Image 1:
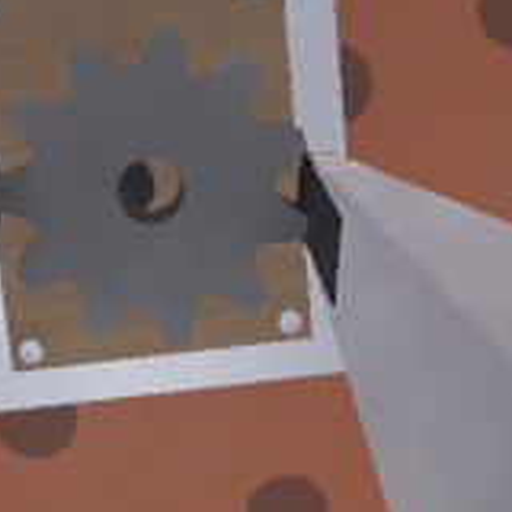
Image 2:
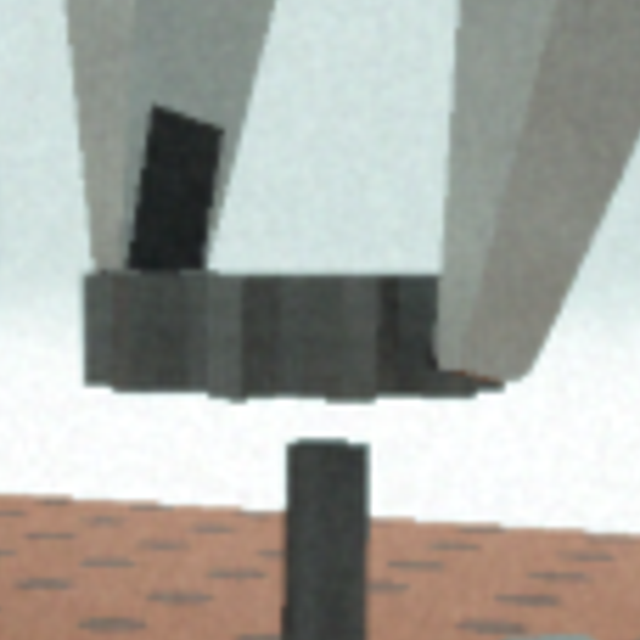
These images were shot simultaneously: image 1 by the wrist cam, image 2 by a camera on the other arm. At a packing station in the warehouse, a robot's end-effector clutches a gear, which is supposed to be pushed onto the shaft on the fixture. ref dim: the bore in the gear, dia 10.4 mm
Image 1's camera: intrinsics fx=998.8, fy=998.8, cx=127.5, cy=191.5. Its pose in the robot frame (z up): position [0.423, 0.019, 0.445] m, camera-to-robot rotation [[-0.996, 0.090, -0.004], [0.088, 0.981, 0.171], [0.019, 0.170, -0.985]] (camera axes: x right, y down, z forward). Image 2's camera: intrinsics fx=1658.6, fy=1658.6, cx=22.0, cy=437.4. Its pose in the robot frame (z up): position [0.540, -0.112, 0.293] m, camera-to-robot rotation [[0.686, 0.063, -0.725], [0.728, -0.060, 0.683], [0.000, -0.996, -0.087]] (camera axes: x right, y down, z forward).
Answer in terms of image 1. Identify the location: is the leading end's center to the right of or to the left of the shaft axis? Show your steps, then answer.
Leading end at (149, 178), shaft at (126, 188)
Gap along the axis ≈ 6.5 mm
Pushed straight on, it lands at (147, 172)
Its miss has a component of 21.6 px right
Scale that way ≈ 5.79 px/mm
Offset = 21.6 / 5.79 = 3.7 mm
Answer: right
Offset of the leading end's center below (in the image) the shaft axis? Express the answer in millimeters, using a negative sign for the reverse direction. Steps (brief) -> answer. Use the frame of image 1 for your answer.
Leading end at (149, 178), shaft at (126, 188)
Gap along the axis ≈ 6.5 mm
Pushed straight on, it lands at (147, 172)
Its miss has a component of 15.6 px toward the top of the picture
Scale that way ≈ 5.72 px/mm
Offset = 15.6 / 5.72 = 2.7 mm
Answer: -2.7
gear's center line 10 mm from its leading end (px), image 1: (150, 187)
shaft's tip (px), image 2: (327, 442)
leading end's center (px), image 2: (288, 386)
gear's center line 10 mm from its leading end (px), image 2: (290, 302)
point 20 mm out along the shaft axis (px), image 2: (330, 272)
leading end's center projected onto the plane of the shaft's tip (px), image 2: (288, 441)
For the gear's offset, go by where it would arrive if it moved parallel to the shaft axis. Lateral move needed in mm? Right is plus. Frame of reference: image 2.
4.6 mm
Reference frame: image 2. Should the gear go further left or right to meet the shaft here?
right
